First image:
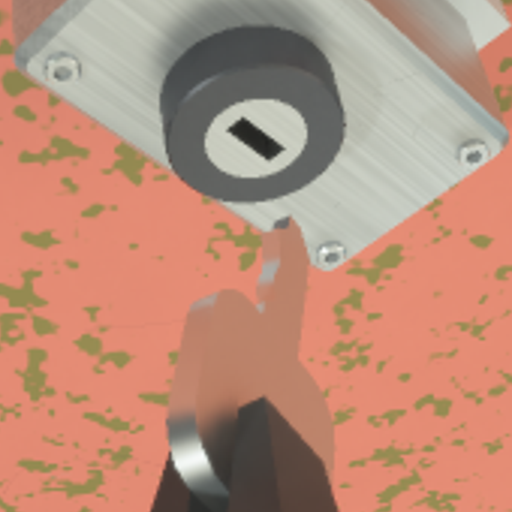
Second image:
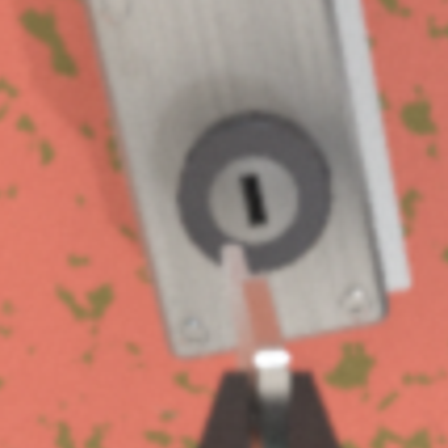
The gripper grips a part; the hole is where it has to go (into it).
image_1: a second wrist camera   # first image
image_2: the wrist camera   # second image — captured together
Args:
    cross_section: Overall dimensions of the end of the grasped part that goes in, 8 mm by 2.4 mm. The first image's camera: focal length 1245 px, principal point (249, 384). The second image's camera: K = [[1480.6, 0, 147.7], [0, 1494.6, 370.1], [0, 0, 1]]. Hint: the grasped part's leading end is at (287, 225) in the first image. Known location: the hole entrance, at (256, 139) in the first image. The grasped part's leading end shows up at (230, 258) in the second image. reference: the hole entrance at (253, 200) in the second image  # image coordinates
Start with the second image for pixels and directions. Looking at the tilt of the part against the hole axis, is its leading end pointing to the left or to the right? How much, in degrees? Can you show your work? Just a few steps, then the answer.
Leading end at (230, 258)
30 mm back along its center line: (257, 374)
If it were straight, that would be at (221, 332)
The difference has a component of 40.4 px to the right
At about 7.67 px/mm, that's 40.4 / 7.67 = 5.3 mm
Its tail end leans asin(5.3 / 30) = 10° that way, so its leading end points to the left
Final answer: 10° left
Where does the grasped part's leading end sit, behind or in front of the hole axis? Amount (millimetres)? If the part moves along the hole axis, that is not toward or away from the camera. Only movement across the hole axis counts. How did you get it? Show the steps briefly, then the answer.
The second image: leading end at (230, 258), hole at (253, 200)
The first image: leading end at (287, 225), hole at (256, 139)
Let g be the gap along the axis, d the offset away from the second image's camera, and s the offset to the right in the second image
s ≈ -2.7 mm
In the second image it looks 8.7 mm out along the axis: 0.28 g + 0.96 d + 0.02 s = 8.7
In the first image it looks 11.0 mm out along the axis: 0.68 g - 0.71 d + 0.21 s = 11.0
Solving: g = 20.3 mm, d = 3.2 mm
Final answer: 3.2 mm behind
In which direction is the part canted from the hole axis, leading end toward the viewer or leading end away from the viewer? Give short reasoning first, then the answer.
Leading end at (230, 258)
30 mm back along its center line: (257, 374)
If it were straight, that would be at (221, 332)
The difference has a component of 41.5 px away from the viewer
At about 7.16 px/mm, that's 41.5 / 7.16 = 5.8 mm
Its tail end leans asin(5.8 / 30) = 11° that way, so its leading end points toward the viewer
Final answer: toward
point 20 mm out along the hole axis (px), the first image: (277, 245)
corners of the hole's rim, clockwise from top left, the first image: (225, 130), (242, 116), (285, 148), (269, 161)
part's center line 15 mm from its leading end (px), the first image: (275, 308)
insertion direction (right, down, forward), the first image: [-0.13, -0.79, 0.60]
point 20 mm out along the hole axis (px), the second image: (250, 238)
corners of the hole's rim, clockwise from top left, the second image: (238, 176), (258, 172), (269, 224), (249, 228)
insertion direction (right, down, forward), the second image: [0.09, -0.39, 0.92]
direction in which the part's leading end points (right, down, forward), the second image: [-0.07, -0.57, 0.82]
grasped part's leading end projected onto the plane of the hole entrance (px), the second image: (235, 217)
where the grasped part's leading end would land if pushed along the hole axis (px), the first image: (264, 115)
